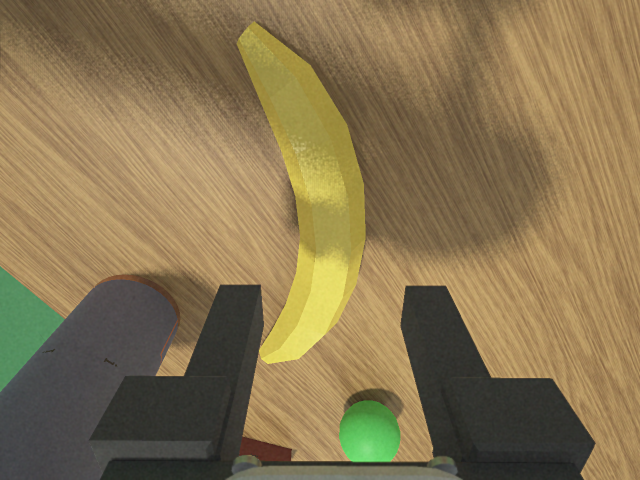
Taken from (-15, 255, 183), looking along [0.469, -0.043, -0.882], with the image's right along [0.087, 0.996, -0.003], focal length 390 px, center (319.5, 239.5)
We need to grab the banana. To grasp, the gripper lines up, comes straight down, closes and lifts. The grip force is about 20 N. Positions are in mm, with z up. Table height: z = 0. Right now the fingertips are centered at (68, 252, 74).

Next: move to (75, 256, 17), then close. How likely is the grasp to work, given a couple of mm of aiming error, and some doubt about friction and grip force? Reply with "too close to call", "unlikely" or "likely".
too close to call

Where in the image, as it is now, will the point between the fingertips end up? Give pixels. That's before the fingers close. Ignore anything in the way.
(338, 240)

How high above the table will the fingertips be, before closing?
17 mm

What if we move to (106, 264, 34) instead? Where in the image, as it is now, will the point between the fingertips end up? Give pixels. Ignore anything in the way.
(361, 313)

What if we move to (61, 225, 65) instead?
(254, 275)
